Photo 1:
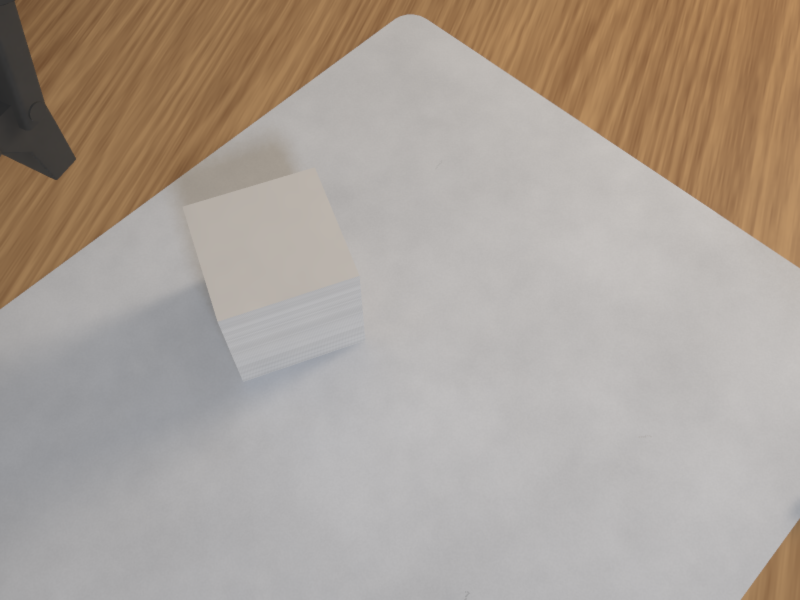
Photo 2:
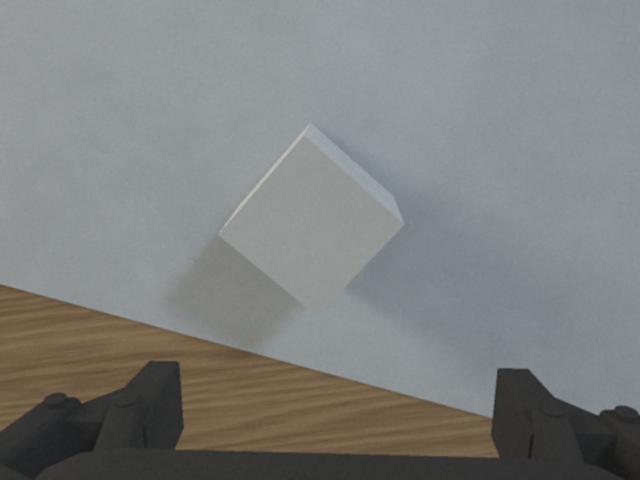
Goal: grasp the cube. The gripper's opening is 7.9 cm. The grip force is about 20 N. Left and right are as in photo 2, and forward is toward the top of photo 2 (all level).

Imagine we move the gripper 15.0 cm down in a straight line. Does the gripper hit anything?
Yes
